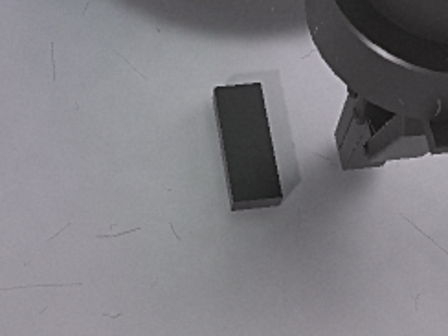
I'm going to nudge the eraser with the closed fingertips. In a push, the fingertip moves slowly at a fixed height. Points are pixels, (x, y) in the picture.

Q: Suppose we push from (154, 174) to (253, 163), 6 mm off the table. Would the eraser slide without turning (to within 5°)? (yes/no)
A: no
